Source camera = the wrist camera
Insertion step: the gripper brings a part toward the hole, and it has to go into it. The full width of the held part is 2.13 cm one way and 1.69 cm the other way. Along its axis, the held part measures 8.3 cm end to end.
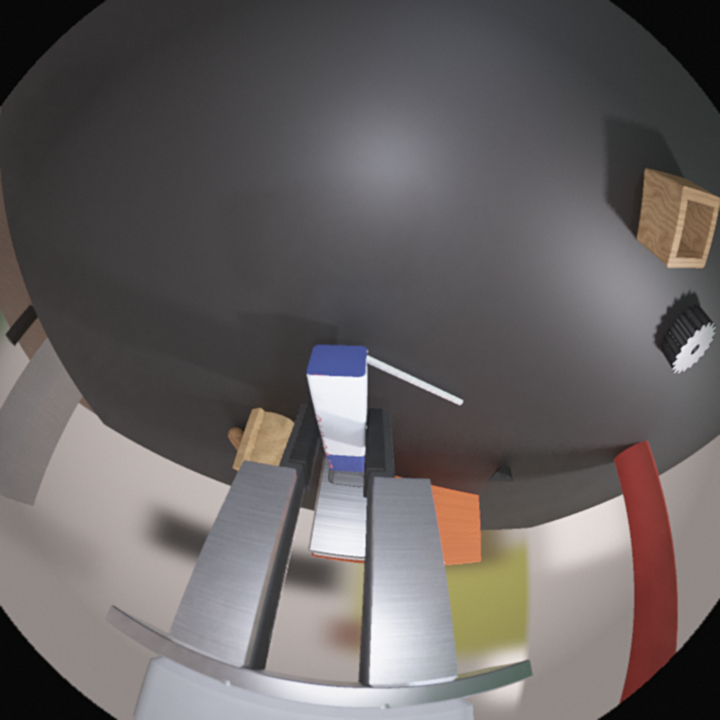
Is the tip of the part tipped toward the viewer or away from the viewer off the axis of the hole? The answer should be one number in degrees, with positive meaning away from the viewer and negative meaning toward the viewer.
-5
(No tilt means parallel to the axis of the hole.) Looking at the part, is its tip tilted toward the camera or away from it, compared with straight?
toward
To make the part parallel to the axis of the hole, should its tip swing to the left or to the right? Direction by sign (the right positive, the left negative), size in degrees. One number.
-3
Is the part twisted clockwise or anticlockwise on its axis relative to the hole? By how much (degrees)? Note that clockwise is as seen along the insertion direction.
Anticlockwise, 2°
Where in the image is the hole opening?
(348, 470)
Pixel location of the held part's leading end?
(347, 458)
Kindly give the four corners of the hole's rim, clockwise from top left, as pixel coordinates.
(332, 455), (367, 459), (364, 486), (327, 482)
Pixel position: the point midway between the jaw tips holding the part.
(344, 420)
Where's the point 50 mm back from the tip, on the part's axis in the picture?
(342, 411)
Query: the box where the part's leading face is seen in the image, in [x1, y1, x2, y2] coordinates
[328, 445, 366, 472]
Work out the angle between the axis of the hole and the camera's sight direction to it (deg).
18°
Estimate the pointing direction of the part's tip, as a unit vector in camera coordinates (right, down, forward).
[0.02, 0.74, 0.68]
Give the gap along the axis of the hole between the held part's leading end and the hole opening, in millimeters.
30 mm
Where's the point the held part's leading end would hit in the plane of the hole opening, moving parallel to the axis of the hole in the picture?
(347, 473)
